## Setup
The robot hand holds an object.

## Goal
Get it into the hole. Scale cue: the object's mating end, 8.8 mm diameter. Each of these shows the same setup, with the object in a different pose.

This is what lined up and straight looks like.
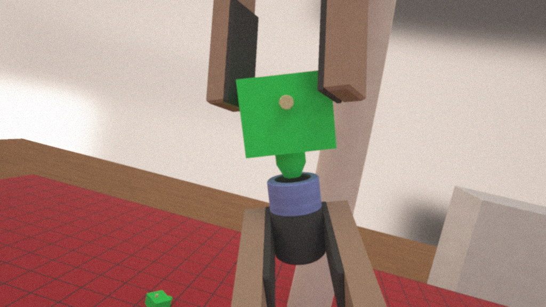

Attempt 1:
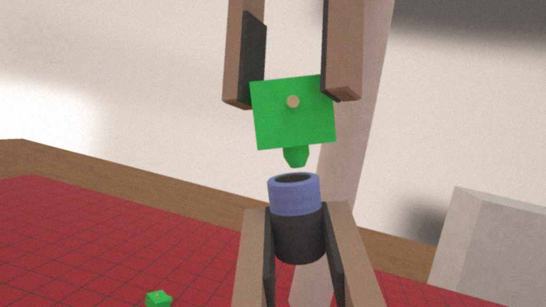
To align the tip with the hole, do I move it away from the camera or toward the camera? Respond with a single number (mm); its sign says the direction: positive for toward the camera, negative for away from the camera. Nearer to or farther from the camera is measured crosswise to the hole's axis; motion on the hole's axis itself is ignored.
+14.5

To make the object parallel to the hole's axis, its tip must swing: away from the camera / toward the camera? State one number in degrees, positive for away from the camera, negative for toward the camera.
0

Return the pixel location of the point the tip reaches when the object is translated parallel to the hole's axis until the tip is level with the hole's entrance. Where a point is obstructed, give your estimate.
(297, 167)

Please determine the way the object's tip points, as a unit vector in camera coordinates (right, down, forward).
[0.11, 0.98, 0.17]

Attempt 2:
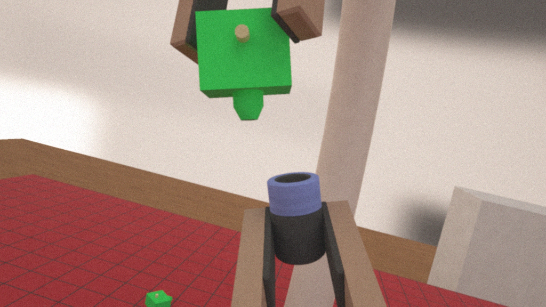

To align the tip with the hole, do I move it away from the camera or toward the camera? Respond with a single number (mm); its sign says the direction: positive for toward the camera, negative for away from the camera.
+0.7

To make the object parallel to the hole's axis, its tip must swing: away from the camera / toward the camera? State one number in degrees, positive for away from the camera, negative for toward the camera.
+9

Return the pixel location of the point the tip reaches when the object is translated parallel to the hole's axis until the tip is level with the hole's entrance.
(256, 181)

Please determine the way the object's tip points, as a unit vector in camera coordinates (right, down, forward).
[0.05, 1.00, 0.00]

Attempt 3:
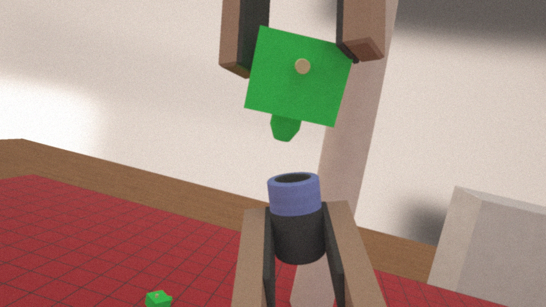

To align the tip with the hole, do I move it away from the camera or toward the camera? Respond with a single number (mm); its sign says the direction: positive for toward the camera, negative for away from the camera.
+1.1

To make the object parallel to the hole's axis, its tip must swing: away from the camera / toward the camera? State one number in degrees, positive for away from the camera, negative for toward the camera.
-8

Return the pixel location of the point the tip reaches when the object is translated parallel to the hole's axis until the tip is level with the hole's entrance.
(285, 177)

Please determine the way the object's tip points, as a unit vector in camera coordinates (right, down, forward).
[-0.22, 0.93, 0.29]

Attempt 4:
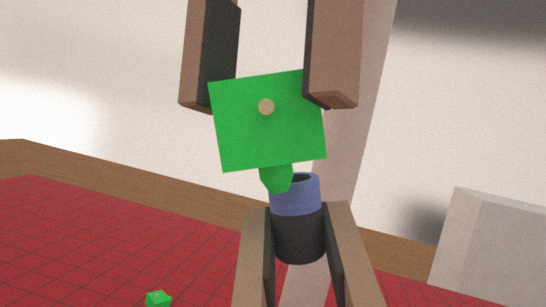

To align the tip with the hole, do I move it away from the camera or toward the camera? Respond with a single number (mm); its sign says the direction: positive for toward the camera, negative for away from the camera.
-13.4

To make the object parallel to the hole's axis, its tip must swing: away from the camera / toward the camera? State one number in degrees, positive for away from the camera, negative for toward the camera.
+1

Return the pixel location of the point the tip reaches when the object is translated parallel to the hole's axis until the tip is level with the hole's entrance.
(278, 191)

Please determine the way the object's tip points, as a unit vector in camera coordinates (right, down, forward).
[0.14, 0.98, 0.15]

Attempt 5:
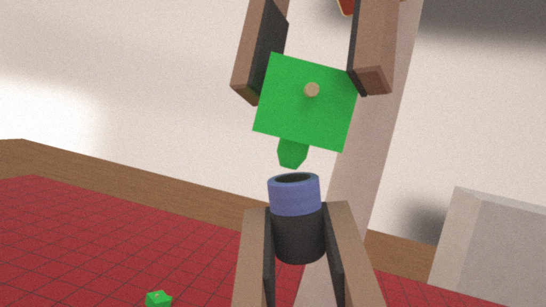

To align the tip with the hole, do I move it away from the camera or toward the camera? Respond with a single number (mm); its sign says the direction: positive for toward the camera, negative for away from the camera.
-2.2

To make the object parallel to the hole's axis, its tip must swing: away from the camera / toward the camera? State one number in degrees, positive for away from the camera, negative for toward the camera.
+5

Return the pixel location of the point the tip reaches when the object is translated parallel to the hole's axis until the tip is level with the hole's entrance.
(289, 180)

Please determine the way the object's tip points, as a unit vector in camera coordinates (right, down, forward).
[-0.24, 0.97, 0.08]

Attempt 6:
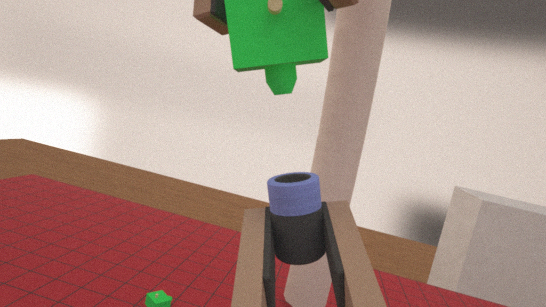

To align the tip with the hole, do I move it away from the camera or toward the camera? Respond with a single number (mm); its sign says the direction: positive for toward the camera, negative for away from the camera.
-0.4

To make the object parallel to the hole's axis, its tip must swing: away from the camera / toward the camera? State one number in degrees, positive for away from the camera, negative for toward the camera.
0

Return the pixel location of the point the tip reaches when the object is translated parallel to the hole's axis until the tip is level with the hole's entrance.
(291, 178)

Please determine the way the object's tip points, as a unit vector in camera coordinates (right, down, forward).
[0.11, 0.98, 0.17]

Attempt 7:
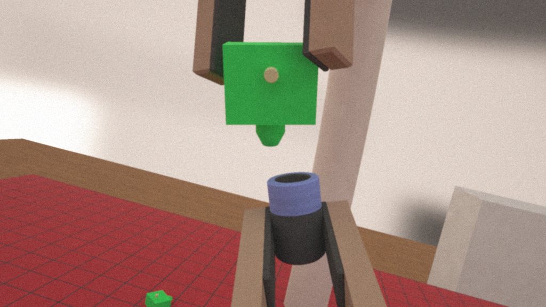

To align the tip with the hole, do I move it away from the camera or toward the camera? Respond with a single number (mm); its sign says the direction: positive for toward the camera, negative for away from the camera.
+4.3

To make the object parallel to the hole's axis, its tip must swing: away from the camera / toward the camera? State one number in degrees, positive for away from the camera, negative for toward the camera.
-11

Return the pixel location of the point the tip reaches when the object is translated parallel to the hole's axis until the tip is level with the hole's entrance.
(274, 176)

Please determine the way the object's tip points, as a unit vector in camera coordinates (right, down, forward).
[-0.01, 0.94, 0.35]
